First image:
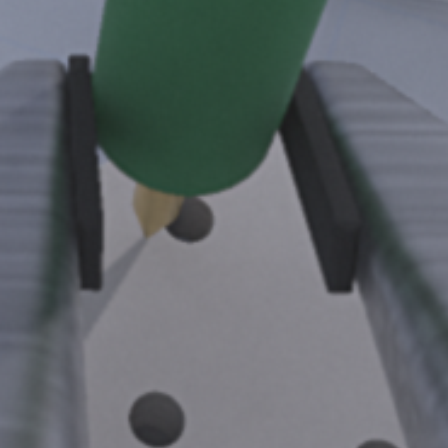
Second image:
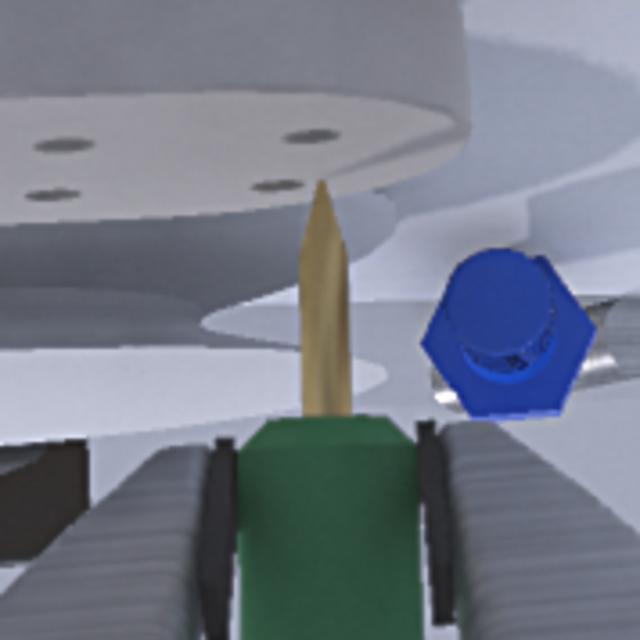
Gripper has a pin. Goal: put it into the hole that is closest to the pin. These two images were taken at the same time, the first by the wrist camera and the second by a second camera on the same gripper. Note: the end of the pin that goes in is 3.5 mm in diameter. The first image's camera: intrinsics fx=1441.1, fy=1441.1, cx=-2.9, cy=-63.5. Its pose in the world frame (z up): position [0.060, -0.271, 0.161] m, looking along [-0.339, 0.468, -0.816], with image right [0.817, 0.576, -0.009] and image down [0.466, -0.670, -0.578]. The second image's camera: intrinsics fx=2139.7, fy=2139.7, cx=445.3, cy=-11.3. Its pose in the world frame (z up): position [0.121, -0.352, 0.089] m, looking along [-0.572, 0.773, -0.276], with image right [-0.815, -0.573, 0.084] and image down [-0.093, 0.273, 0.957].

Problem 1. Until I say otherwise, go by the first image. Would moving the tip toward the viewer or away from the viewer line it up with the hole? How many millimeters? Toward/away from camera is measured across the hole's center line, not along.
Away, 2.2 mm
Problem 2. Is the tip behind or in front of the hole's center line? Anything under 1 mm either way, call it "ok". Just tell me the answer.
In front
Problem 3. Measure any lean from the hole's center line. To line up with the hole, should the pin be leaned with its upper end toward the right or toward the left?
Its upper end should be leaned toward the left.
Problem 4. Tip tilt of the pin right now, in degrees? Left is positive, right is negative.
+2°
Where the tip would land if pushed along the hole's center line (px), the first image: (147, 236)
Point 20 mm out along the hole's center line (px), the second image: (296, 480)
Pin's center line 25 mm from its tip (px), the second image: (330, 556)
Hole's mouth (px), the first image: (188, 218)
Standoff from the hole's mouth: 0.2 mm
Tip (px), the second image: (321, 180)
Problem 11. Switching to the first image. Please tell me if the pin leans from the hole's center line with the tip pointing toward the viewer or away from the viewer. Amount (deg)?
Toward, 3°
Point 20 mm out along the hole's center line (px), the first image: (219, 87)
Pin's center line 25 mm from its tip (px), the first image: (197, 53)
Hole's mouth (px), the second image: (277, 186)
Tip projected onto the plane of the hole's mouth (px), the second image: (321, 178)
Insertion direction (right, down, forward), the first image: [0.01, 0.58, 0.82]
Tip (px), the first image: (147, 235)
